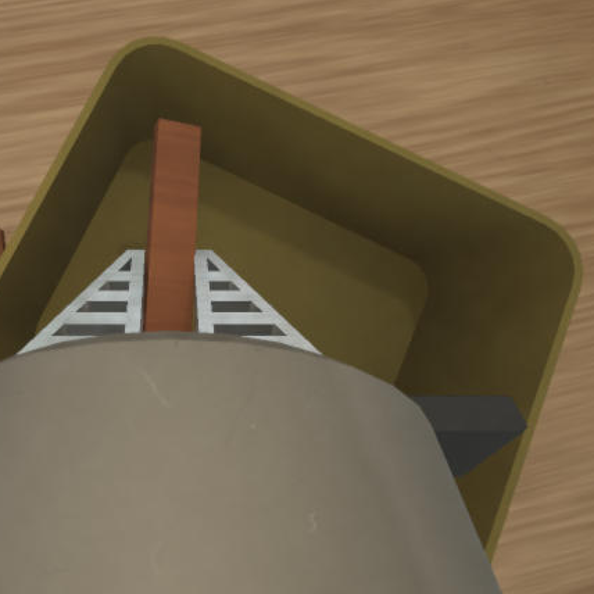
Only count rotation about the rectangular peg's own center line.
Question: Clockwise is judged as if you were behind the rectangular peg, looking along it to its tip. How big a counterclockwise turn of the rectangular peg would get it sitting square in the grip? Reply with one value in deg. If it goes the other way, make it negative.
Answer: 17.2
